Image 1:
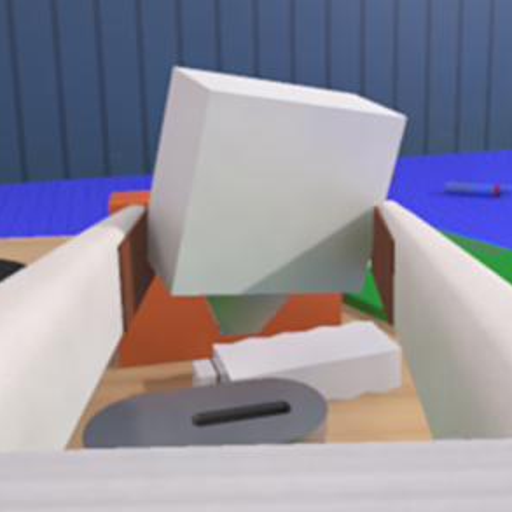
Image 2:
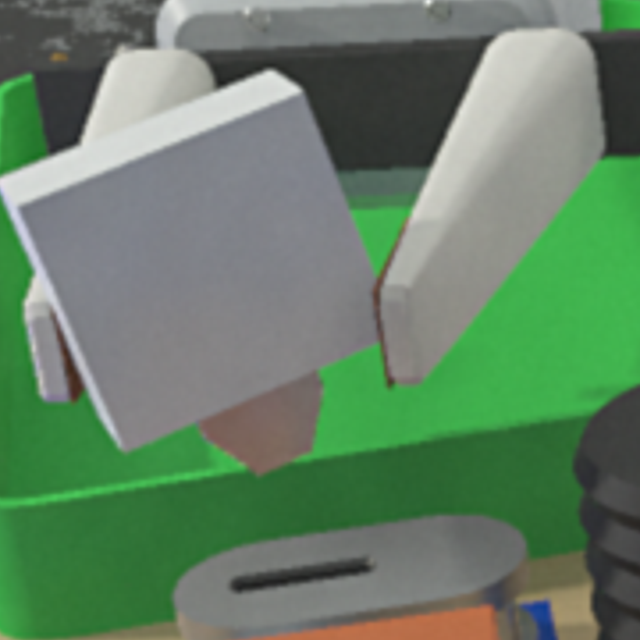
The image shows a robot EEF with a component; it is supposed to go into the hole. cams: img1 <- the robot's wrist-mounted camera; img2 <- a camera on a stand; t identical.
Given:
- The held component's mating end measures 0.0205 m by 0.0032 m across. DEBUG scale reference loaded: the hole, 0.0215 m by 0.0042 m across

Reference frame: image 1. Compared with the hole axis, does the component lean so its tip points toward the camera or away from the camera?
away
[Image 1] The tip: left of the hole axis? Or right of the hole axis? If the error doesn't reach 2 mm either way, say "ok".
ok
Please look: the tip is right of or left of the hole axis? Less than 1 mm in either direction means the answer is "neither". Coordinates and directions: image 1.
neither
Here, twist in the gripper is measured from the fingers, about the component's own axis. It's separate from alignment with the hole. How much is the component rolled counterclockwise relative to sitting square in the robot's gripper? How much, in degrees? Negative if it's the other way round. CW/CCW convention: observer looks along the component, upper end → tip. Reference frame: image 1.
27
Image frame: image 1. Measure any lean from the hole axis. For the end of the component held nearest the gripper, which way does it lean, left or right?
right
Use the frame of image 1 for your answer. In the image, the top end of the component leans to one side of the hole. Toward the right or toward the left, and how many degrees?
Toward the right, 13°
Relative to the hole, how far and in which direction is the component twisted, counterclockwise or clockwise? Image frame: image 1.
It's twisted 14° counterclockwise.
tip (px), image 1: [238, 333]
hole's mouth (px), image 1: [242, 413]
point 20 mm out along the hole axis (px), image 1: [239, 334]
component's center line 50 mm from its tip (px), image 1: [285, 123]
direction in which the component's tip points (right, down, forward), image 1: [-0.22, 0.95, 0.22]
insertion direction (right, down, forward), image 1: [0.01, 0.98, 0.20]
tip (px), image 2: [284, 462]
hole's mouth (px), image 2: [303, 574]
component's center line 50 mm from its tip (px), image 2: [165, 176]
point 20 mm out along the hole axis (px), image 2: [284, 464]
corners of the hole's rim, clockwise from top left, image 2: [236, 579], [369, 558], [370, 570], [236, 590]
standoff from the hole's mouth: 20 mm
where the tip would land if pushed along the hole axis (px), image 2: [304, 574]
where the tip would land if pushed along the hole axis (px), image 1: [241, 413]
